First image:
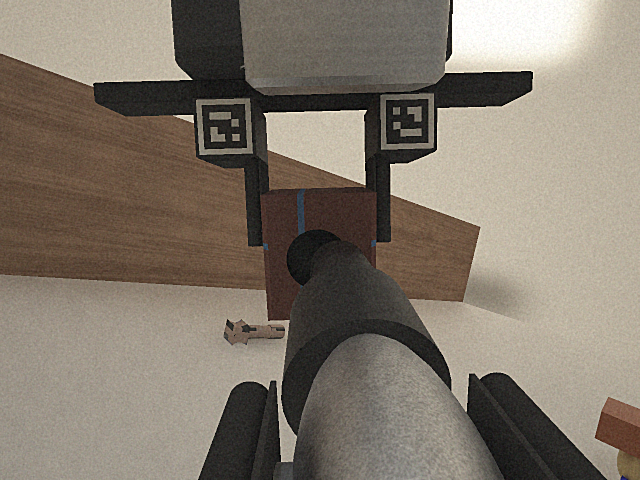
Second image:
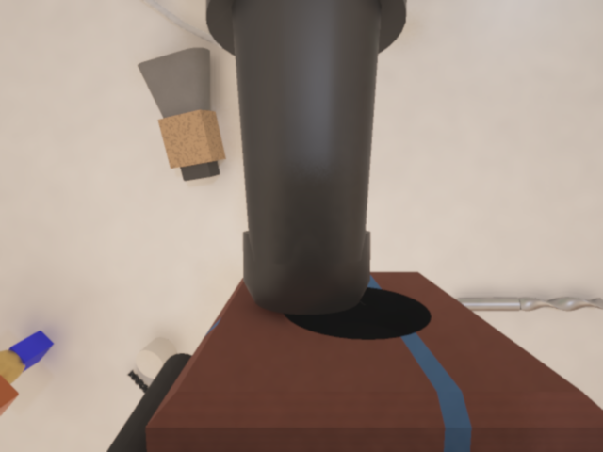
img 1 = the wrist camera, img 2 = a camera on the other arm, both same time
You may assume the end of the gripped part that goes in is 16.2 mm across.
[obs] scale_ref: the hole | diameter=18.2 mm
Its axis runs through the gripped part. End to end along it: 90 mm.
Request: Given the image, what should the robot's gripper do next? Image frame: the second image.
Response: Swing the gripped part's rear end 4° nearer to the camera, pivoting on its tip. Shift the gripped part 0.0061 m to the right and 0.0008 m nearer to the camera. Then push it straight in.
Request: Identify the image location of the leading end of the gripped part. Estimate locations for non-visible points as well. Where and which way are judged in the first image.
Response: (338, 264)
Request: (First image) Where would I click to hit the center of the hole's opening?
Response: (317, 259)
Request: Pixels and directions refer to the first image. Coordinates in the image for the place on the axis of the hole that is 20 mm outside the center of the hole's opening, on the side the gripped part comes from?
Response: (318, 281)
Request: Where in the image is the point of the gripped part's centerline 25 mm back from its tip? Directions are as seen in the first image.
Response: (346, 301)
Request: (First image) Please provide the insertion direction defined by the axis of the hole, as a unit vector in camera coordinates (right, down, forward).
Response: [-0.02, -0.20, 0.98]
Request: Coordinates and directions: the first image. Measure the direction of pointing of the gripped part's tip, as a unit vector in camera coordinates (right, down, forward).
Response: [-0.02, -0.27, 0.96]
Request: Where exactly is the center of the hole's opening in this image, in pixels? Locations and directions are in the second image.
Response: (354, 307)
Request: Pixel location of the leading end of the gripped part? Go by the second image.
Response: (306, 298)
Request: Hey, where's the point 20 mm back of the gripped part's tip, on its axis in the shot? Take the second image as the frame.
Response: (306, 143)
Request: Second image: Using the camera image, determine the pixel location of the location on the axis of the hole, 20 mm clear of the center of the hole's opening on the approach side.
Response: (357, 145)
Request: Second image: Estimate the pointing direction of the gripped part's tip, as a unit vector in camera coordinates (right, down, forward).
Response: [0.00, 1.00, 0.05]
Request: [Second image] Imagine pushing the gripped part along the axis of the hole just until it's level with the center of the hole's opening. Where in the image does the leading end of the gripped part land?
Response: (306, 303)
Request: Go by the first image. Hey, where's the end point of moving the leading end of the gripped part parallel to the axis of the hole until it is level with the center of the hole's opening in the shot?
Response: (337, 263)
